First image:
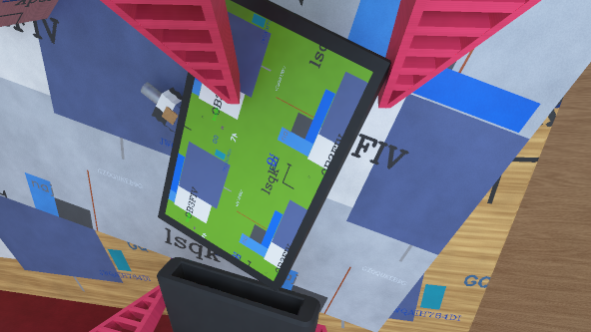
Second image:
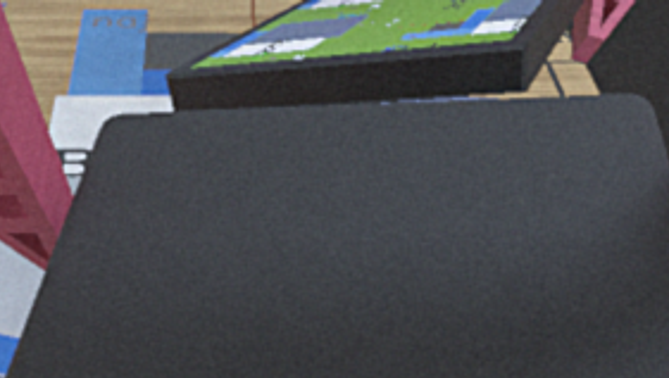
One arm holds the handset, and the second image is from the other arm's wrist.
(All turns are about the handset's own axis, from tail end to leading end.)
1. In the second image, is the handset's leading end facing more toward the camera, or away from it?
Toward
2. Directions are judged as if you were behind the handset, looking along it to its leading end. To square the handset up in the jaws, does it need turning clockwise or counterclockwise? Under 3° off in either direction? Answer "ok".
Counterclockwise
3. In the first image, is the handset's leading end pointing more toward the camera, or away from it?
Away
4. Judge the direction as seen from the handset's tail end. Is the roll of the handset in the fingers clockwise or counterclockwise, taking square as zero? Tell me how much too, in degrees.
Clockwise, 21.5°
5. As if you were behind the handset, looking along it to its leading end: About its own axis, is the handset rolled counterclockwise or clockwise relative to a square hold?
Clockwise
